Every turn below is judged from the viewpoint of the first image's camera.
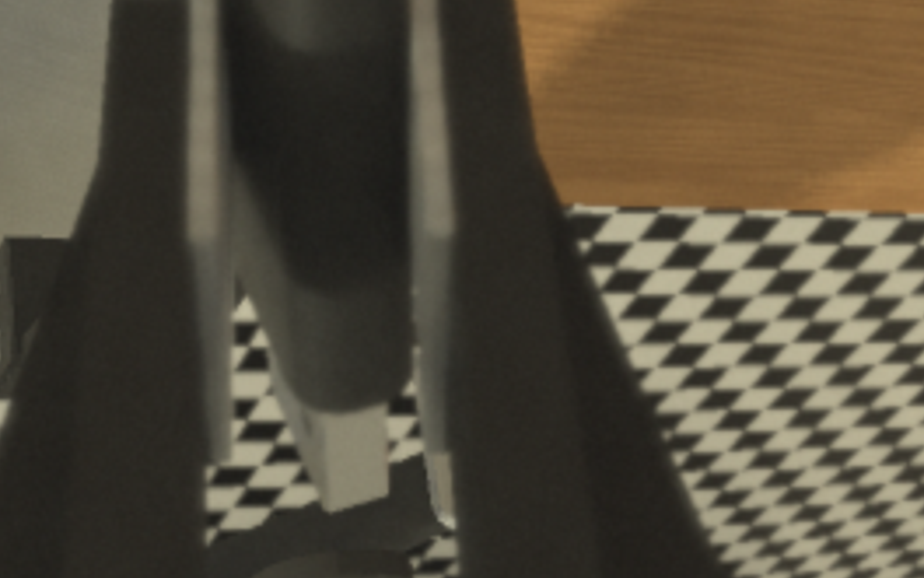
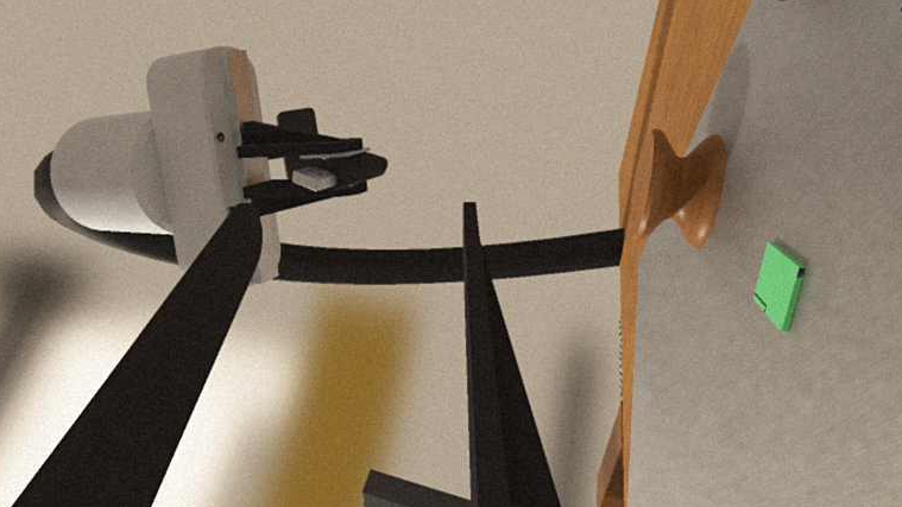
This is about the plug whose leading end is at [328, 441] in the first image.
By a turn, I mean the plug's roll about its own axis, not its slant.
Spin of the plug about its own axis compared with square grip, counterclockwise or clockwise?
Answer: counterclockwise
